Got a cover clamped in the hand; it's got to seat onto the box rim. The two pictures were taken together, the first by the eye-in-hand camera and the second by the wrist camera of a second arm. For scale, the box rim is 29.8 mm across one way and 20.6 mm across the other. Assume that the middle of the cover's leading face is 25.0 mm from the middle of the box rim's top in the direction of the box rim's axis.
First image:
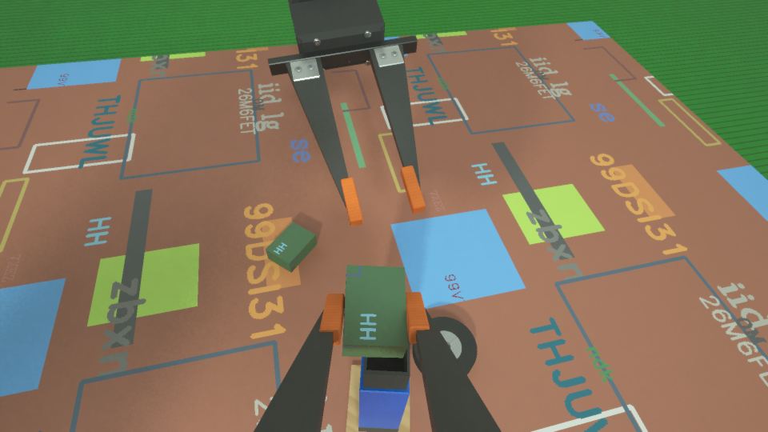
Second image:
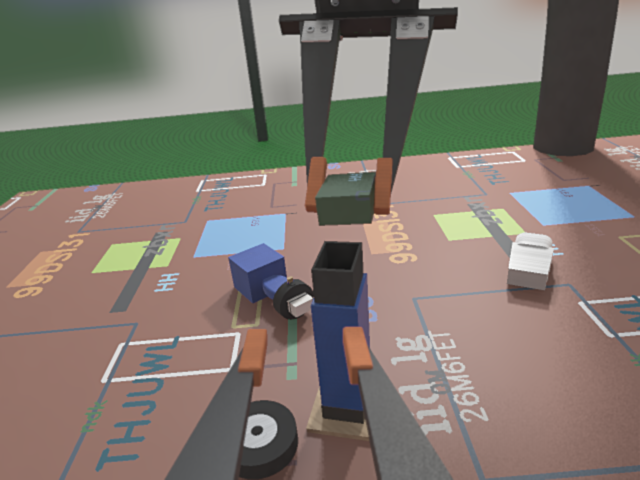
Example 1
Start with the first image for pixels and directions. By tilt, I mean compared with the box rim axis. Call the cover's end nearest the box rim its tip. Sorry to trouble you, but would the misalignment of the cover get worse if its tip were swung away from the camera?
Yes
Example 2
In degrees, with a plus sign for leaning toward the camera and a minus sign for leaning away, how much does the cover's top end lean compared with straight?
+3°
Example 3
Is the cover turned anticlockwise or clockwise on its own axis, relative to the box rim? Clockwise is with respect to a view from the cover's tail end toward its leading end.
anticlockwise
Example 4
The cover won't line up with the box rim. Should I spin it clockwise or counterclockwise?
Spin it 3° clockwise.
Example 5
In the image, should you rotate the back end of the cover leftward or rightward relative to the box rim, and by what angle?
Leftward, 3°
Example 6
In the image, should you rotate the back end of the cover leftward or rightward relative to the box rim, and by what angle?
Leftward, 3°
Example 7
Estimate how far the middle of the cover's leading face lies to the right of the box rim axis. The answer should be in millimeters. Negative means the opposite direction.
-7.6
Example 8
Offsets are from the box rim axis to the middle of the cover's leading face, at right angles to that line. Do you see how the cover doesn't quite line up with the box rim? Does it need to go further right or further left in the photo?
It needs to go further right.
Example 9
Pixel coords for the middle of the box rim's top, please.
[387, 342]
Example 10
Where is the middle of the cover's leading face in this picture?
[372, 317]
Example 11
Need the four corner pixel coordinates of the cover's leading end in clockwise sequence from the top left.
[345, 280], [400, 282], [402, 358], [341, 356]
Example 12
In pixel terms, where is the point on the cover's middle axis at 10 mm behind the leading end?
[374, 307]
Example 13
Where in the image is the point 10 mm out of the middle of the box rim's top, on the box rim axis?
[388, 333]
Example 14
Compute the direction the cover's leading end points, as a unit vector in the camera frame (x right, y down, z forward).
[-0.10, 0.58, 0.81]
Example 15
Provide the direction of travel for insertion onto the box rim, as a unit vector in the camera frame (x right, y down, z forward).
[-0.05, 0.63, 0.78]
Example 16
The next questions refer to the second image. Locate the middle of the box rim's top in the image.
[337, 255]
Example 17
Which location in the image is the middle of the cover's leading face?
[349, 211]
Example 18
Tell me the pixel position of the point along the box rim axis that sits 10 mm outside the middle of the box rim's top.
[336, 238]
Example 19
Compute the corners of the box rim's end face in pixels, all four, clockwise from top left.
[324, 240], [362, 242], [352, 272], [310, 269]
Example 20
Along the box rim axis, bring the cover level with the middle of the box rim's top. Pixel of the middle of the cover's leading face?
[352, 256]
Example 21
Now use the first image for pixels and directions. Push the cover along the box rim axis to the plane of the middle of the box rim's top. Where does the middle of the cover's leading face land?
[371, 341]
